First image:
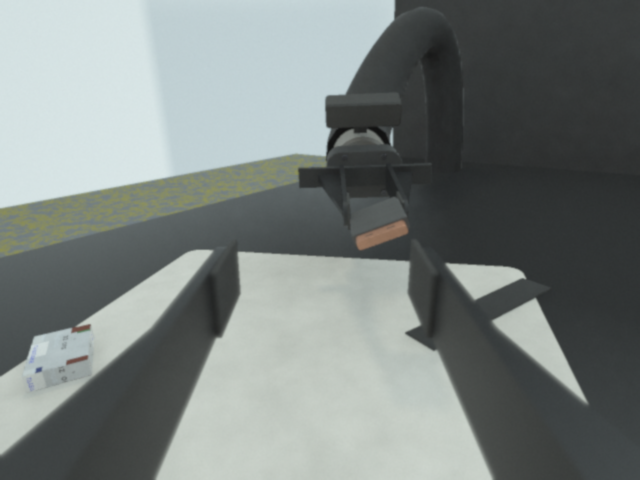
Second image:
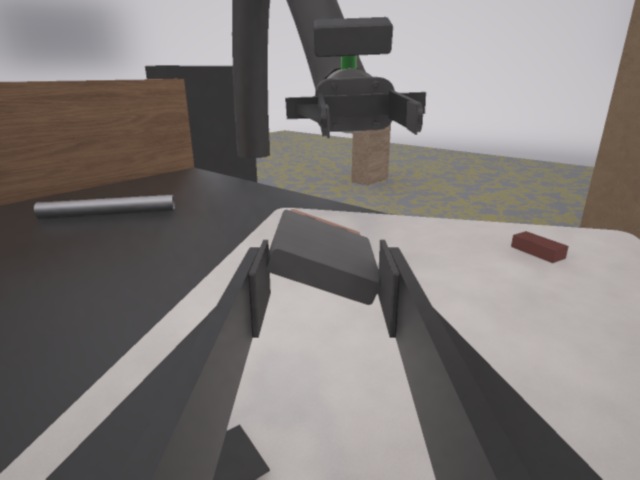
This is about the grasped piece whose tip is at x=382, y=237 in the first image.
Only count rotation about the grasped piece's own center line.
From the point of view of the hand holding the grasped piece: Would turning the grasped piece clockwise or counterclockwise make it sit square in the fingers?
counterclockwise
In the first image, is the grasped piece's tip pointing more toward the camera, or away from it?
toward
